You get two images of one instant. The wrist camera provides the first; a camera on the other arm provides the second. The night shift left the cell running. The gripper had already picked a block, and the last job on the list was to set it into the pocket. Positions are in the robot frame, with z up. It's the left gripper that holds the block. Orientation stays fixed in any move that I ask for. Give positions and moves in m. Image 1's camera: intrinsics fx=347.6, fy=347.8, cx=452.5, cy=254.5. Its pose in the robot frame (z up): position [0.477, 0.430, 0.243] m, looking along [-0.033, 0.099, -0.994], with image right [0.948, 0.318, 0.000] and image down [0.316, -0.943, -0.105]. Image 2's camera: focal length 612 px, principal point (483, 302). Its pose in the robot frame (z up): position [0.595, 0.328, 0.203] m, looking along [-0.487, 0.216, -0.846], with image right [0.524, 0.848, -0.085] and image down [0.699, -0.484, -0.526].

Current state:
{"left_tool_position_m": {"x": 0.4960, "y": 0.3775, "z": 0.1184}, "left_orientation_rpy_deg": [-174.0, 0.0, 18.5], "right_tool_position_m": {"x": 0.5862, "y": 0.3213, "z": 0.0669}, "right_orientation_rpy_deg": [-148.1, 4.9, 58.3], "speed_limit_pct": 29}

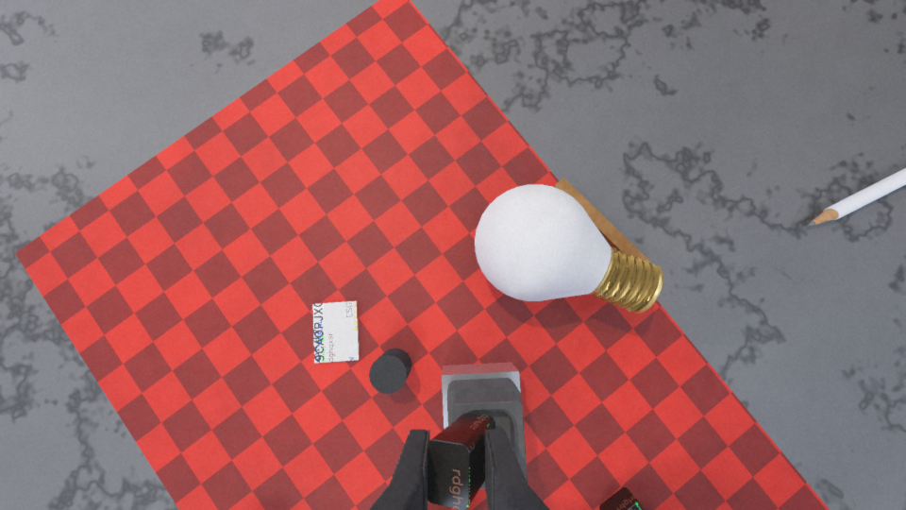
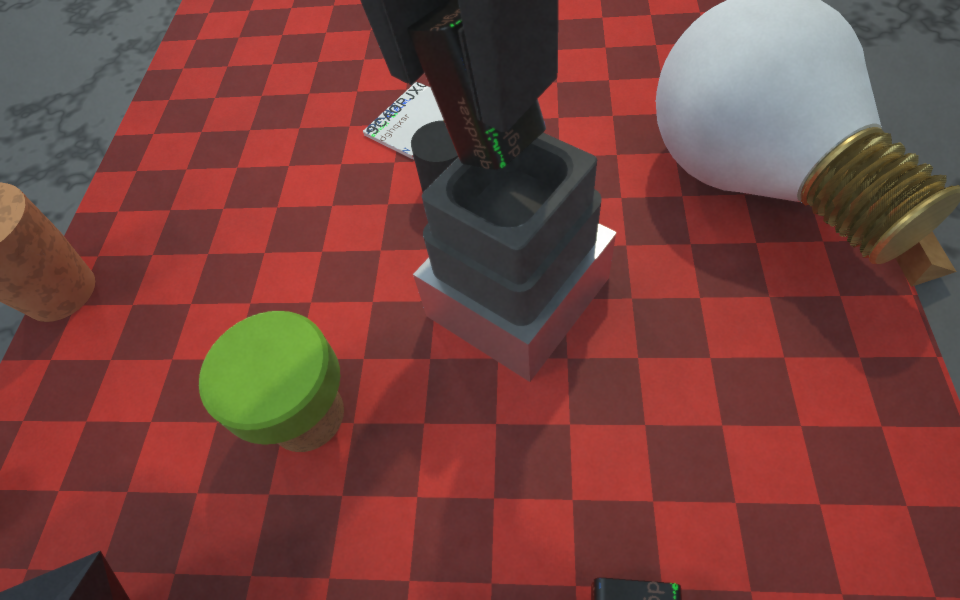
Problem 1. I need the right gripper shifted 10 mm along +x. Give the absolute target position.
{"x": 0.5962, "y": 0.3213, "z": 0.0669}
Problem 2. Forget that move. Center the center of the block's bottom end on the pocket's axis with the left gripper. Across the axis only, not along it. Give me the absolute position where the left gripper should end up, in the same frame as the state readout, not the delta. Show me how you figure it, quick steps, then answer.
Now at {"x": 0.4960, "y": 0.3775, "z": 0.1184}
Move by {"x": 0.0057, "y": -0.0022, "z": 0.0000}
x: 0.4960 + 0.0057 = 0.5017
y: 0.3775 - 0.0022 = 0.3753
z: 0.1184 + 0.0000 = 0.1184
=> {"x": 0.5017, "y": 0.3753, "z": 0.1184}
